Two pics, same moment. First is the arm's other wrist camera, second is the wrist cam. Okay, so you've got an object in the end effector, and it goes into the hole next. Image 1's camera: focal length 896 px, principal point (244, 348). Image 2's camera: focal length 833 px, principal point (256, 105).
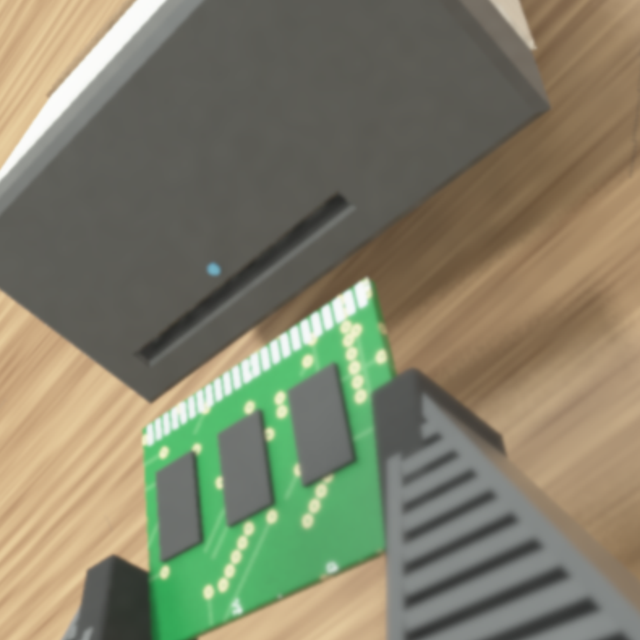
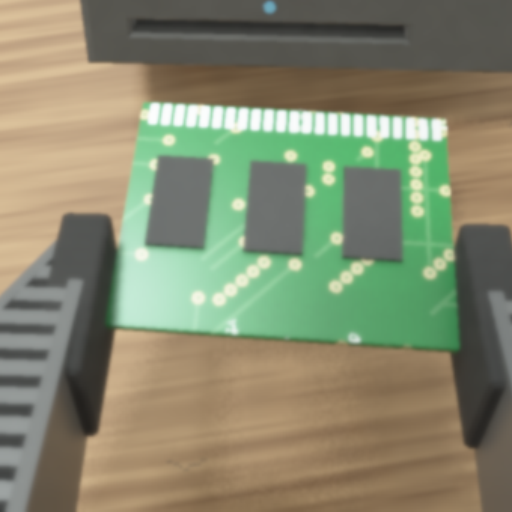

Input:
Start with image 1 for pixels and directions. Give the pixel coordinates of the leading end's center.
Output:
(247, 361)
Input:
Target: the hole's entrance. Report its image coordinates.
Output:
(235, 286)
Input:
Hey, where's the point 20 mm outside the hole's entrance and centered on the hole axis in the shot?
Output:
(218, 363)
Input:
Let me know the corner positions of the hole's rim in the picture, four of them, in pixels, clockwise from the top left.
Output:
(137, 354), (338, 195), (350, 207), (149, 363)
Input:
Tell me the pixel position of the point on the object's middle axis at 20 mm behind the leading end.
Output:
(263, 483)
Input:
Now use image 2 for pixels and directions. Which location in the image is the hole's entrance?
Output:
(269, 30)
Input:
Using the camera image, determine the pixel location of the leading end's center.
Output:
(293, 112)
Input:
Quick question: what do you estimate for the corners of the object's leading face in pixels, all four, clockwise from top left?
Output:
(146, 101), (442, 118), (440, 123), (147, 106)
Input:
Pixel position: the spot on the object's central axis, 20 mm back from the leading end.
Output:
(286, 229)
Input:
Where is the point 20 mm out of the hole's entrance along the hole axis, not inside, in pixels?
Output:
(267, 98)
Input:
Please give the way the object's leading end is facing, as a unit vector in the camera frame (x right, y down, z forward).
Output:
[0.07, -0.84, 0.54]
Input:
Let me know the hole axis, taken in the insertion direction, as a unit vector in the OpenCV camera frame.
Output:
[0.03, -0.60, 0.80]
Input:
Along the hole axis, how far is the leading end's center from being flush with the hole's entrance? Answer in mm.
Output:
20.7 mm
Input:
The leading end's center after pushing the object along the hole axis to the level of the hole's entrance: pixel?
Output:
(292, 41)
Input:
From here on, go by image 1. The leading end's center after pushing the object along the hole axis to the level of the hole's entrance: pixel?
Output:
(261, 281)
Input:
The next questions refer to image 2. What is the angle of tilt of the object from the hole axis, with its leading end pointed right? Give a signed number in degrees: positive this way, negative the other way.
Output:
+3
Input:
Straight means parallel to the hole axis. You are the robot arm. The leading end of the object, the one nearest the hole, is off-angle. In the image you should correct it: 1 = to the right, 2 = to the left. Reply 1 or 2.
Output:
2
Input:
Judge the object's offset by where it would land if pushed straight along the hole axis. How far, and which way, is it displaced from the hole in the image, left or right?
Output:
4.1 mm right
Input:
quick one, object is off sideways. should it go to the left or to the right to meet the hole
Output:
to the left
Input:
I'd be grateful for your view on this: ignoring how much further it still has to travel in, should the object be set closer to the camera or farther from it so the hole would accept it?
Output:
closer
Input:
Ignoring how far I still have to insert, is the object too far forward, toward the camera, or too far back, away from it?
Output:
It's too far back.
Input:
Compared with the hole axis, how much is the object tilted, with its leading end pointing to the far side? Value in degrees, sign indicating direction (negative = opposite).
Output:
-20
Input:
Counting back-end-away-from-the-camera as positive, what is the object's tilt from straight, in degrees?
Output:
20 degrees
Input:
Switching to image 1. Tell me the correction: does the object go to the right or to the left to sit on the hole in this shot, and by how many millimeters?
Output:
To the left, 4.1 millimeters
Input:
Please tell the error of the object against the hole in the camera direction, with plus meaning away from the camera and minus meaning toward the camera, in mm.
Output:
-2.2 mm
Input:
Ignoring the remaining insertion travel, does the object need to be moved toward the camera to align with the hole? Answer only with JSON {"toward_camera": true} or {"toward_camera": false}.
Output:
{"toward_camera": false}
